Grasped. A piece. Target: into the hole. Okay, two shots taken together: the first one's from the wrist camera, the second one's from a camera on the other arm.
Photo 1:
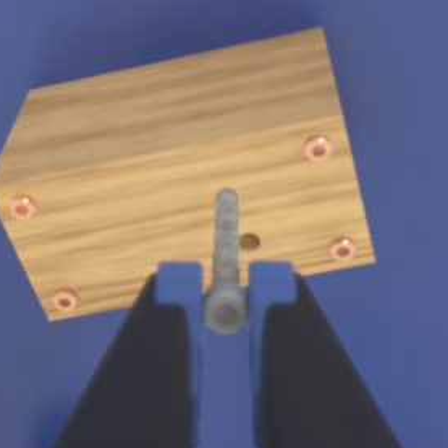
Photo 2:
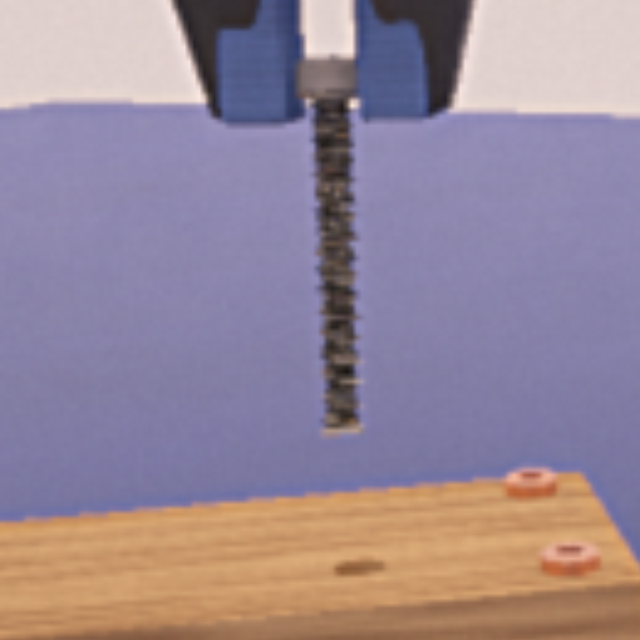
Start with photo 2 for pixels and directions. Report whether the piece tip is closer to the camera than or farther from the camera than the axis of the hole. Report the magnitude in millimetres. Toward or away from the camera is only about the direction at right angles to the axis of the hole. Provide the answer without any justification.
17.3 mm farther

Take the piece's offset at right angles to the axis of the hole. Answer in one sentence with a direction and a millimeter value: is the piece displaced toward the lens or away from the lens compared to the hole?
It is displaced 17.3 mm away from the lens.

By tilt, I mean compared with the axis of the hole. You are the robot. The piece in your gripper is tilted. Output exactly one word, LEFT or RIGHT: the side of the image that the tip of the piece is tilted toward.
LEFT

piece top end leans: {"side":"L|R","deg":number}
{"side":"R","deg":3.0}

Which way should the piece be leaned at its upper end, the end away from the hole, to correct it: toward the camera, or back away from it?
Toward the camera

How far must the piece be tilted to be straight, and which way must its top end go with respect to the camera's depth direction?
12.6 degrees, top end toward the camera

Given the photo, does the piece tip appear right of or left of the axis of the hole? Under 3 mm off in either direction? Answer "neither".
neither

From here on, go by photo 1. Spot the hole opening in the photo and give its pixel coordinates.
(248, 242)

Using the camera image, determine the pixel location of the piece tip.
(226, 197)

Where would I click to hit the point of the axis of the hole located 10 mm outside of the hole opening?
(249, 282)

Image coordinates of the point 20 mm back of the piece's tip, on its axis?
(226, 261)

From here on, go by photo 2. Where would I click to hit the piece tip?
(342, 434)

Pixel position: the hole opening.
(359, 567)

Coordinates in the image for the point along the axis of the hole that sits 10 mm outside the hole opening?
(349, 451)

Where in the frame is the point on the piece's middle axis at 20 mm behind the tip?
(335, 207)

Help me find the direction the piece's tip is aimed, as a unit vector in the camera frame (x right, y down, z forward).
[0.02, 0.99, 0.14]

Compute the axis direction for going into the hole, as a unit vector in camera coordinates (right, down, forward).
[0.06, 0.93, 0.35]

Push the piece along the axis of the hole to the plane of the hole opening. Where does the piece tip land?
(349, 511)

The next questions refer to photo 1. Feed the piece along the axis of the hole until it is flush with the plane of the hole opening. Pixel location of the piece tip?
(227, 170)
